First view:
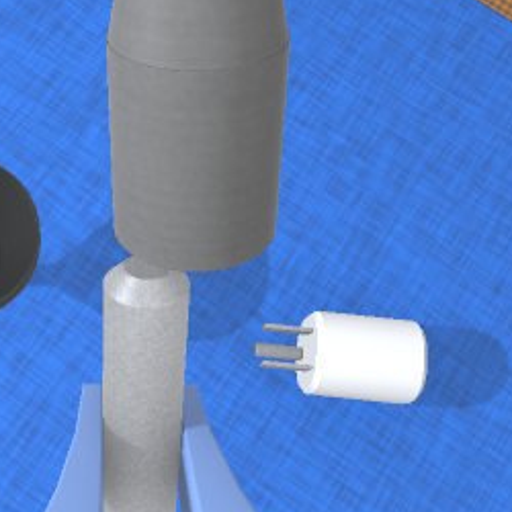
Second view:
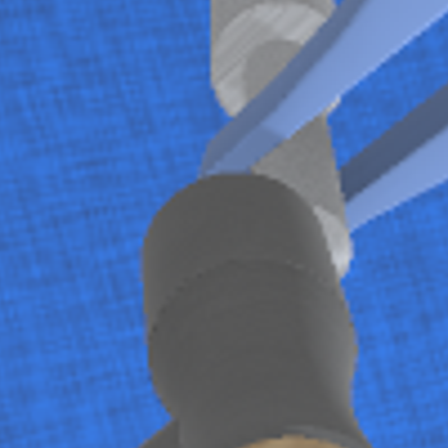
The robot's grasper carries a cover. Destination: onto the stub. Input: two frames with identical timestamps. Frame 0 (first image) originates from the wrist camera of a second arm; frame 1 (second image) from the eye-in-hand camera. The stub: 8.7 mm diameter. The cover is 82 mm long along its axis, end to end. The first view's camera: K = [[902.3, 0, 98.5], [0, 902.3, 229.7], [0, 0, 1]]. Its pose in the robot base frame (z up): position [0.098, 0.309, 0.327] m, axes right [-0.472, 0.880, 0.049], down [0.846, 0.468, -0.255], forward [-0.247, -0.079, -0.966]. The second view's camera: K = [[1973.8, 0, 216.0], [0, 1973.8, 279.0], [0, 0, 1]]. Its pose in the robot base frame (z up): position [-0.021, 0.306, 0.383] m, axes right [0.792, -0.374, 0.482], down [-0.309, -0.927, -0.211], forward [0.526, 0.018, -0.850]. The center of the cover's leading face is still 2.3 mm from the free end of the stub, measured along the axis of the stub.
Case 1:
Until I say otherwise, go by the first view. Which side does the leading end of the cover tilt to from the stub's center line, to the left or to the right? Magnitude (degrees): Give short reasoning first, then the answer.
Leading end at [194, 226]
20 mm back along its center line: [197, 38]
If it were straight, that would be at [206, 34]
The difference has a component of 9.0 px to the left
At about 11.27 px/mm, that's 9.0 / 11.27 = 0.8 mm
Its tail end leans asin(0.8 / 20) = 2° that way, so its leading end points to the right
Final answer: Right, 2 degrees
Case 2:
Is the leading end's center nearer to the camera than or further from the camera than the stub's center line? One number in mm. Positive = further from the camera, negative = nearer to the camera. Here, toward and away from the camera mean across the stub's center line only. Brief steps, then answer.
The first view: leading end at [194, 226], stub at [147, 266]
The second view: leading end at [234, 259], stub at [304, 259]
Let g be the gap along the axis, d the offset away from the first view's camera, and s the offset to the right in the first view
s ≈ 4.5 mm
In the first view it looks 4.2 mm out along the axis: 0.84 g + 0.55 d - 0.02 s = 4.2
In the second view it looks -5.9 mm across the axis (right is positive): -0.87 d - 0.49 s = -5.9
Solving: g = 2.3 mm, d = 4.2 mm
Final answer: 4.2
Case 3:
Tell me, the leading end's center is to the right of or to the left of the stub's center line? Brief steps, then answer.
Leading end at [194, 226], stub at [147, 266]
Gap along the axis ≈ 2.3 mm
Pushed straight on, it lands at [192, 245]
Its miss has a component of 44.7 px to the right
Scale that way ≈ 9.99 px/mm
Offset = 44.7 / 9.99 = 4.5 mm
Final answer: Right
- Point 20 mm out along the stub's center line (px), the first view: [153, 74]
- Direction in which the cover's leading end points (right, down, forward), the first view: [0.04, 0.84, 0.54]
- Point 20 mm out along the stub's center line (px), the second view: [316, 351]
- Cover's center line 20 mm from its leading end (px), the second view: [252, 353]
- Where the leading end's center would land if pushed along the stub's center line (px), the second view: [234, 249]
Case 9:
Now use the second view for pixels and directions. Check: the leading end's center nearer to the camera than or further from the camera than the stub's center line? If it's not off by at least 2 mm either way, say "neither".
neither
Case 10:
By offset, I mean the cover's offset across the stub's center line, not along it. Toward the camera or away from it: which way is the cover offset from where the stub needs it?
Toward
